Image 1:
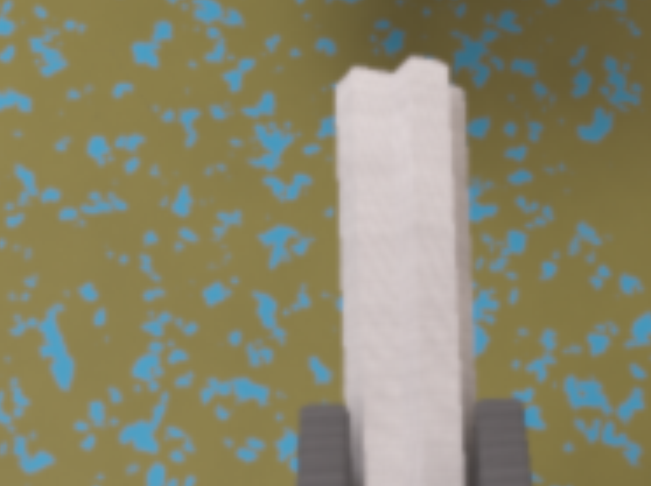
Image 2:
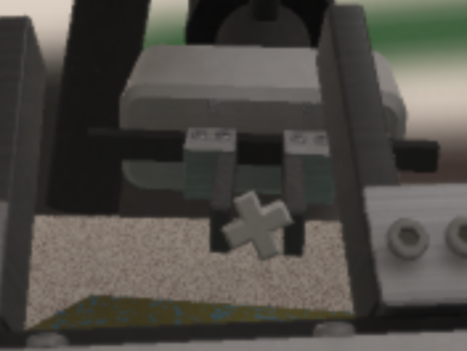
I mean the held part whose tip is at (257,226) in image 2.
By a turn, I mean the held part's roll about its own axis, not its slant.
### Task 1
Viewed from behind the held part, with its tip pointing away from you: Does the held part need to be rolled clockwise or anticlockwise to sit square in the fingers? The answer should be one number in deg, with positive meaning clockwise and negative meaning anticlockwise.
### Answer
-27
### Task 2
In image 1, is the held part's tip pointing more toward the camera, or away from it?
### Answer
away
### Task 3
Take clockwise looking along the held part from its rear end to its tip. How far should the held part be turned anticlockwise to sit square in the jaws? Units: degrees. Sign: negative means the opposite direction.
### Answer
+27
